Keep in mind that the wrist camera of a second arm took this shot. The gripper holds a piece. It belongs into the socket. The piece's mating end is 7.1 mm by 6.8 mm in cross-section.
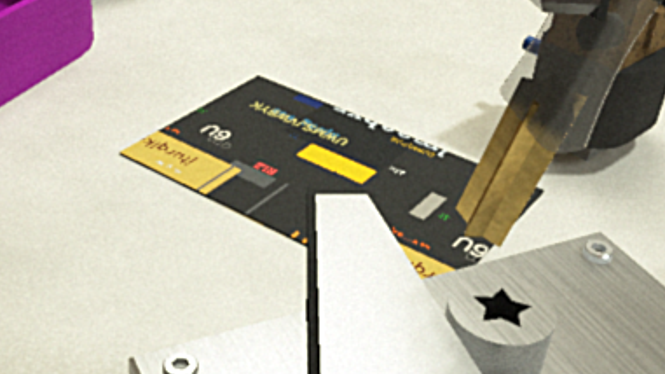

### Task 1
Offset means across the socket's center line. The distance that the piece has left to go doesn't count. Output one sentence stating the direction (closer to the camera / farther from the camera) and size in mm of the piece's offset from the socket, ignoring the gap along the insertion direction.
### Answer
The piece is 3.8 mm closer to the camera.
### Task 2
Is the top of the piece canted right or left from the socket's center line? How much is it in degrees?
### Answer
right, 12 degrees
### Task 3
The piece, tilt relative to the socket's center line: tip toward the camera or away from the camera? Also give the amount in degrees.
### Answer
away, 8 degrees
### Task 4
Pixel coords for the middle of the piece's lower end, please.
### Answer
(483, 224)
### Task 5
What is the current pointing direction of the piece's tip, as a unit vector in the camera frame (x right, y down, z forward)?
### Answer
[-0.21, 0.67, 0.71]
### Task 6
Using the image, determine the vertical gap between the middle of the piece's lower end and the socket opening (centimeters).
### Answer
1.45 cm
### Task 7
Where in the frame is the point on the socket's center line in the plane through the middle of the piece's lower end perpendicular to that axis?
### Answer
(525, 215)
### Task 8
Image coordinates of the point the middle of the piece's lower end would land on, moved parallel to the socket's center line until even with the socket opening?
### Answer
(462, 317)
